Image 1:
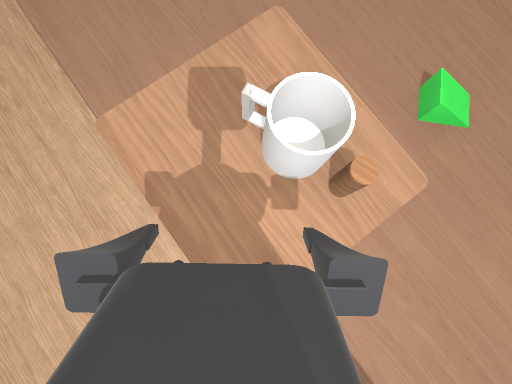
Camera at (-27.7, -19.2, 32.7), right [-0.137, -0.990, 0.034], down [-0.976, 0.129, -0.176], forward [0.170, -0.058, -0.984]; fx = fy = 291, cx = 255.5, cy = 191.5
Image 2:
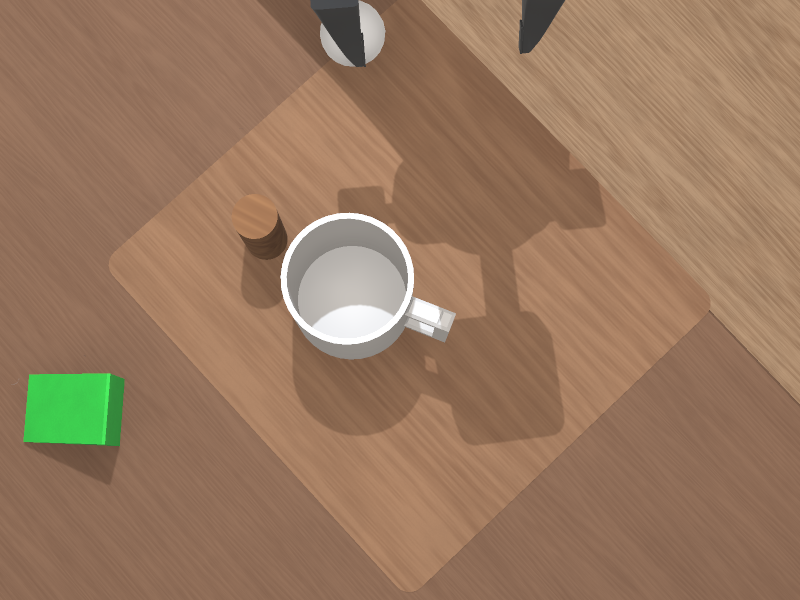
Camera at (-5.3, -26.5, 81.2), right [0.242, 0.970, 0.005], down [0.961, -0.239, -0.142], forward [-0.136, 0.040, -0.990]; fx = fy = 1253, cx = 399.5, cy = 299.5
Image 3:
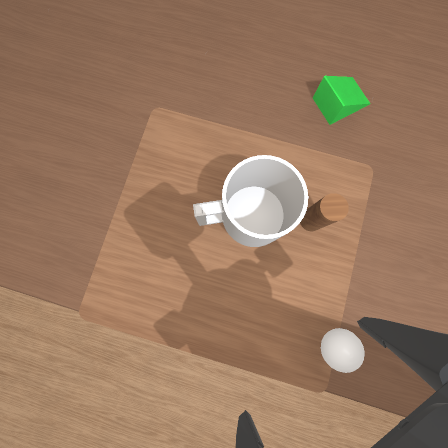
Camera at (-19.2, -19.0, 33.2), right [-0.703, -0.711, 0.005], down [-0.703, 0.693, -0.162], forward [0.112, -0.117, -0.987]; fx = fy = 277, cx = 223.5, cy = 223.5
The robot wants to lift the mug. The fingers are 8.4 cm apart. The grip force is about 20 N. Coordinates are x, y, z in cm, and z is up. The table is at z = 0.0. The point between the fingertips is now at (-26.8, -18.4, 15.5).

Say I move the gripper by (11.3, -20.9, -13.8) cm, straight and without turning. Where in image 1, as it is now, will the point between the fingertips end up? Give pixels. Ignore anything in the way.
(405, 113)

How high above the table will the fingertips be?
1.8 cm

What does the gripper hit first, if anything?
The mug

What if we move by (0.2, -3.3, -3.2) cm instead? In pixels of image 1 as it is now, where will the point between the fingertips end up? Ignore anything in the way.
(279, 222)

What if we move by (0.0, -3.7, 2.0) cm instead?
(300, 218)

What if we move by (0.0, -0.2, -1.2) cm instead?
(235, 230)

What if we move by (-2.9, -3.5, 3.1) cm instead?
(311, 279)
